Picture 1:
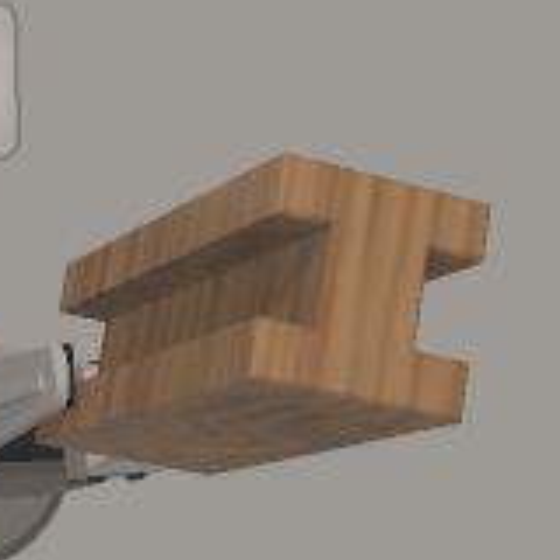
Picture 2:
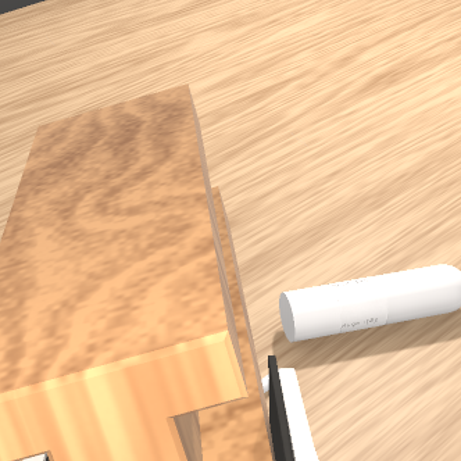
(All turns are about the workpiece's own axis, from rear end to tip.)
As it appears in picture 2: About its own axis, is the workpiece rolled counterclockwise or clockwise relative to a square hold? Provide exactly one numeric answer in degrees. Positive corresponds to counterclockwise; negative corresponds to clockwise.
13
